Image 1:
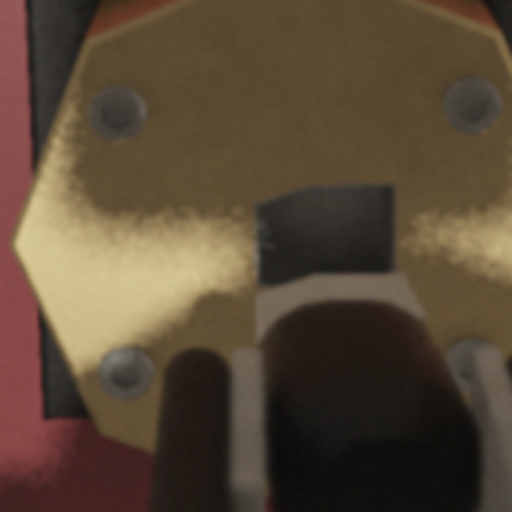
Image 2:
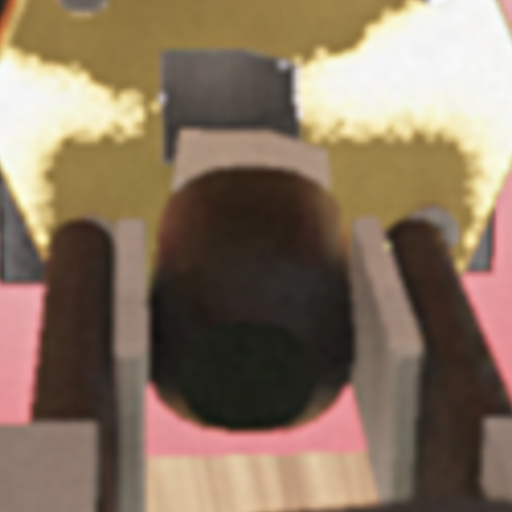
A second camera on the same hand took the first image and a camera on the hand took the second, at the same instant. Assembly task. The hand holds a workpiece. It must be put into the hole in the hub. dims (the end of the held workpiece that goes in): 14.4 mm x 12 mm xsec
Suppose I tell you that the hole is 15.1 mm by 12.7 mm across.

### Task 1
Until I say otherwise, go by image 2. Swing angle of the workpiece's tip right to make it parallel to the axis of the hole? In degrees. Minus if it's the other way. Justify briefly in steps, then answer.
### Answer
Tip at (253, 188)
30 mm back along its center line: (250, 304)
If it were straight, that would be at (272, 293)
The difference has a component of 23.5 px left
At about 11.75 px/mm, that's 23.5 / 11.75 = 2.0 mm
Its tail end leans asin(2.0 / 30) = 4° that way, so its tip points right
So: -4
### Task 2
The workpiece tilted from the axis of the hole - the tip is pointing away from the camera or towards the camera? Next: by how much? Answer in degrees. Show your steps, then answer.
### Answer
If it were straight, the workpiece would be seen about 18° from end-on
It's seen about 19° from end-on
Its tail end leans 19 - 18 = 1° away from the camera, so its tip points towards the camera
So: towards, 1°
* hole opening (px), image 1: (325, 242)
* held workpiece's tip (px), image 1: (329, 334)
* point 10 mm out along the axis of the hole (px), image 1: (328, 267)
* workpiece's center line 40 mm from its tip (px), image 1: (378, 475)
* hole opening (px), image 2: (230, 105)
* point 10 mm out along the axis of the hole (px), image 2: (235, 130)
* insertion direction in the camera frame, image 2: [0.00, -0.20, 0.98]
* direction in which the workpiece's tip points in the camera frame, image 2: [0.06, -0.23, 0.97]
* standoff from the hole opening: 32.0 mm
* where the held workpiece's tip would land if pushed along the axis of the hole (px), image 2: (237, 103)
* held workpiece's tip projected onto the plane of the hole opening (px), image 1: (318, 245)
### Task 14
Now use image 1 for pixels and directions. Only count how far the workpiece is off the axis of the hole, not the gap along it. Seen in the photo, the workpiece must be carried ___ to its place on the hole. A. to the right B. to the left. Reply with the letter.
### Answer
A
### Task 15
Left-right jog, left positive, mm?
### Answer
-0.8 mm
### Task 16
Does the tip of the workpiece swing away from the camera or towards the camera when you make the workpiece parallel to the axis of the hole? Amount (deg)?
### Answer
towards, 1°
